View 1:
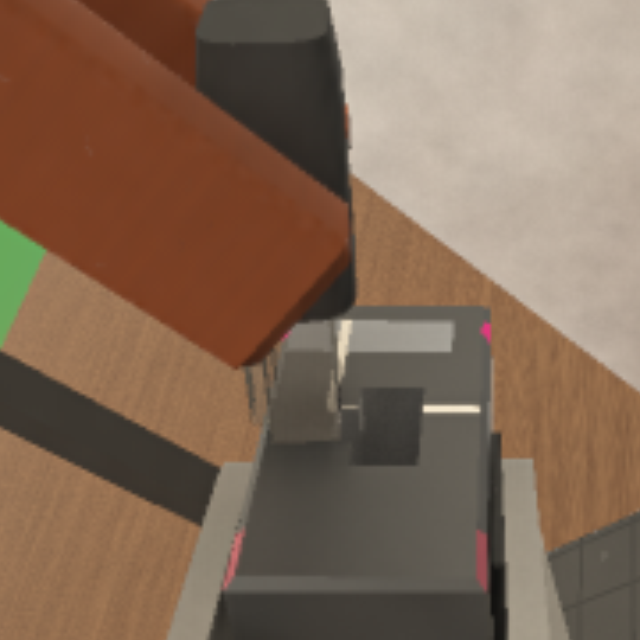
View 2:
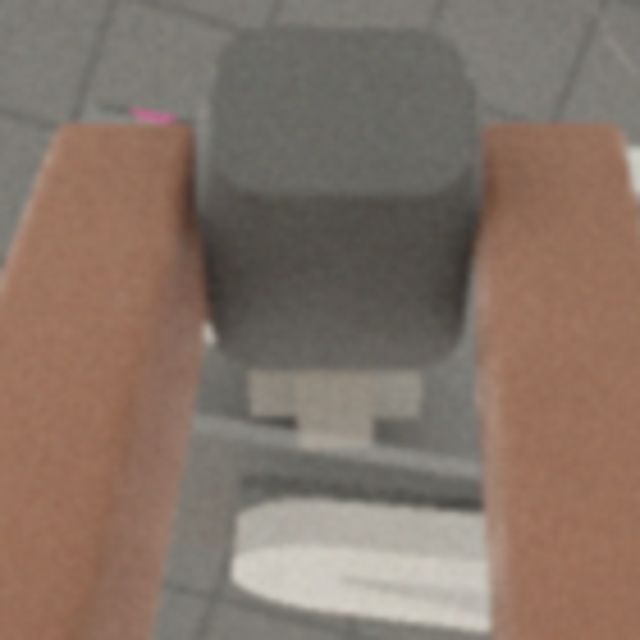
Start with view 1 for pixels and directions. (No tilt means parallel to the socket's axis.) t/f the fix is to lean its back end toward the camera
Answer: true
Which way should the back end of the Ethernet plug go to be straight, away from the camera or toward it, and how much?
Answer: Toward the camera, 7 degrees.
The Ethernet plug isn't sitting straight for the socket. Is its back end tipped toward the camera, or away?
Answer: Away
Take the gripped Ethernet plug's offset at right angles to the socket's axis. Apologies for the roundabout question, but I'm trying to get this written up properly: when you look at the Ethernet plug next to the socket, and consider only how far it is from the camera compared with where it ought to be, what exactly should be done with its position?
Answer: Move it closer to the camera
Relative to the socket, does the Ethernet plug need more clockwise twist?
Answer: Yes.
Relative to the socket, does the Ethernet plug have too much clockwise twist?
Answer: No.
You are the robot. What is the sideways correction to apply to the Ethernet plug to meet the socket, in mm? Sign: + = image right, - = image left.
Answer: +8.0 mm
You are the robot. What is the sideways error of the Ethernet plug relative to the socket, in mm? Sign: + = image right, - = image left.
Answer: -8.0 mm
